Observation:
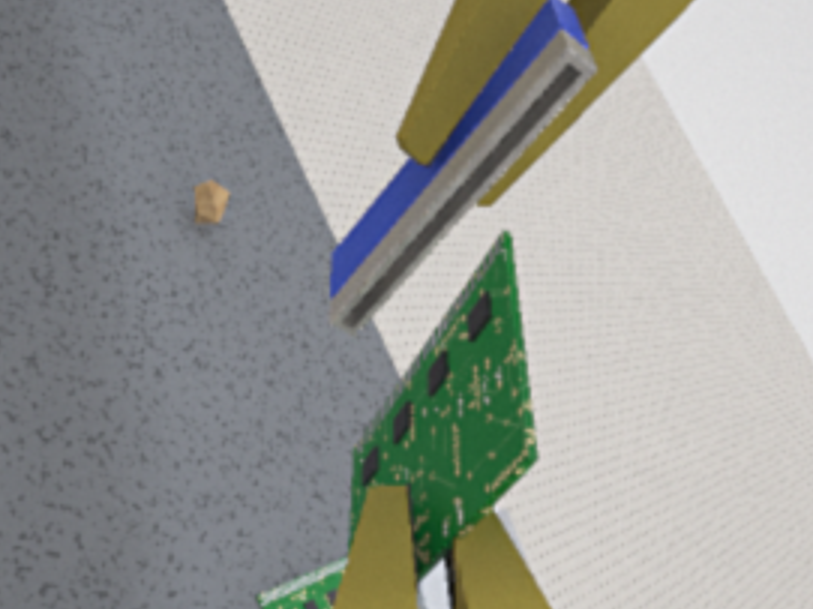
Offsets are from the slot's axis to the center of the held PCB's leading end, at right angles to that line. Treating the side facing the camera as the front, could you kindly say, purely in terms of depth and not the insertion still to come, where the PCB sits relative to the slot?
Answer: Behind it
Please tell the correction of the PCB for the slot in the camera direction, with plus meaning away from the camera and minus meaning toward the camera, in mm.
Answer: -21.0 mm
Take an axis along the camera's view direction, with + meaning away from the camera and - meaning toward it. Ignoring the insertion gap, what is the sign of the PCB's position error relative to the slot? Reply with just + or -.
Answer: +
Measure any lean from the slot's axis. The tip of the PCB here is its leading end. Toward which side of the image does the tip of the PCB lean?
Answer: Right
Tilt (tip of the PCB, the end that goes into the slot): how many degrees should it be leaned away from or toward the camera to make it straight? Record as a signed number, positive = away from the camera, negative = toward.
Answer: 3.5°
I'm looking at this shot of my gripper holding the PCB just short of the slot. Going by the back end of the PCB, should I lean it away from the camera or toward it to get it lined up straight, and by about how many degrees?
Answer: Toward the camera, 3.5°
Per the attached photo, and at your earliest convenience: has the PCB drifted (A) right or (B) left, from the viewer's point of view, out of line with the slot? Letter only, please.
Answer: B
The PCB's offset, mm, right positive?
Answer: -6.8 mm
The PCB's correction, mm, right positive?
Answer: 6.8 mm
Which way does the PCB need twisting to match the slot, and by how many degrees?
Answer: Clockwise, 11.8°
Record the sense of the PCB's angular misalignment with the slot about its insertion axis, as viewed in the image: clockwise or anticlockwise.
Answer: anticlockwise
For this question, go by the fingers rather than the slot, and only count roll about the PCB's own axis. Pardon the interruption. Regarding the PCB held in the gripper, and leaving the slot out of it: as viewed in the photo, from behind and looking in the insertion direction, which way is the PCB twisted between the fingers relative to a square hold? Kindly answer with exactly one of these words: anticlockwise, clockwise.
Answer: clockwise
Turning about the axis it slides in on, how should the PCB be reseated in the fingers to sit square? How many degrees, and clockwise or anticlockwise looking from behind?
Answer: 24.1 degrees anticlockwise
